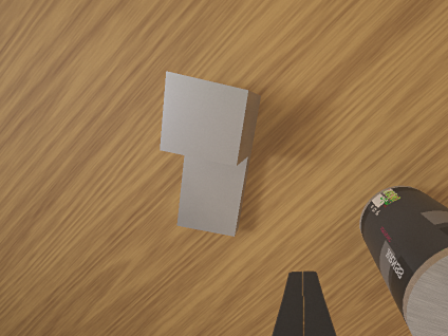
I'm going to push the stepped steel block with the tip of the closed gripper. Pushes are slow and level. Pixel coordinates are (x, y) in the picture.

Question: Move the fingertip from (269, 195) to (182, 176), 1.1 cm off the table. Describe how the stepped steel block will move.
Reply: It slides, and turns clockwise by about 45° (seen from above).
